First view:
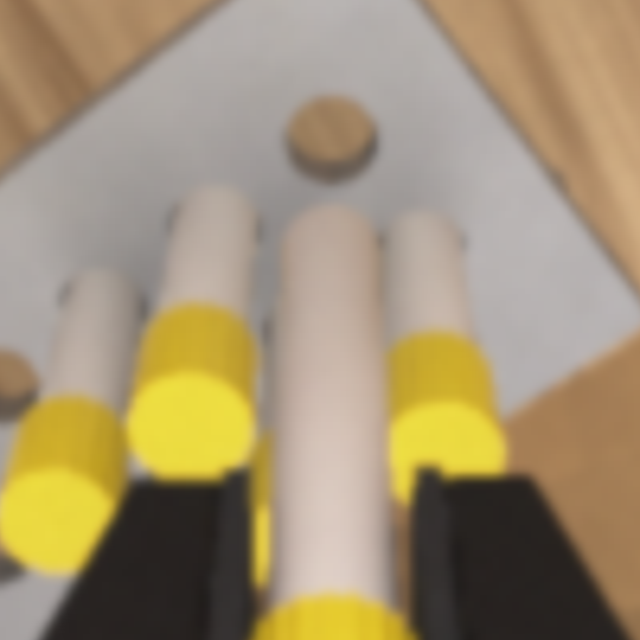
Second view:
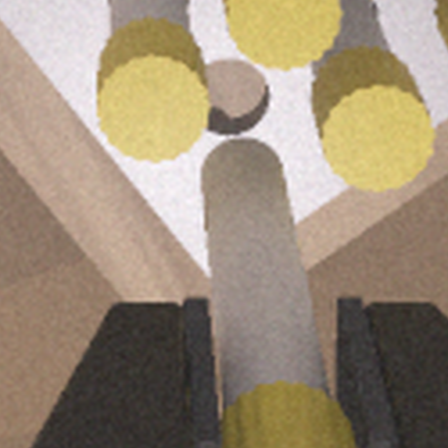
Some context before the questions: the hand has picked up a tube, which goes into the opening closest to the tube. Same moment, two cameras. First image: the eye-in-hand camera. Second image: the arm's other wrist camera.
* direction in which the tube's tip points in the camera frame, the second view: [0.00, -0.28, 0.96]
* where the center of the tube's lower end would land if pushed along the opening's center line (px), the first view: (329, 139)
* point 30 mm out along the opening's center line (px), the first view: (332, 272)
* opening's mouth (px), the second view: (228, 97)
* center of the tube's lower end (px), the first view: (330, 245)
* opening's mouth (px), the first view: (331, 140)
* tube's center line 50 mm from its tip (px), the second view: (274, 387)
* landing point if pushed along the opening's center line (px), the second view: (230, 98)
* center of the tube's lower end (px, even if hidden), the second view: (241, 172)
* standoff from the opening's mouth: 25 mm
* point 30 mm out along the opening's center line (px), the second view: (242, 190)
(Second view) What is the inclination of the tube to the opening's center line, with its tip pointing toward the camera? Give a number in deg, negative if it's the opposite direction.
0
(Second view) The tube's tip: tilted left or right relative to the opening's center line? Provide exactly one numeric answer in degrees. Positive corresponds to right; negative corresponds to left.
0
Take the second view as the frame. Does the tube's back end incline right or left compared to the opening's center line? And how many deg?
0°
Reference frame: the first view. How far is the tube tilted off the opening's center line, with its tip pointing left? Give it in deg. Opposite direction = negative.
0
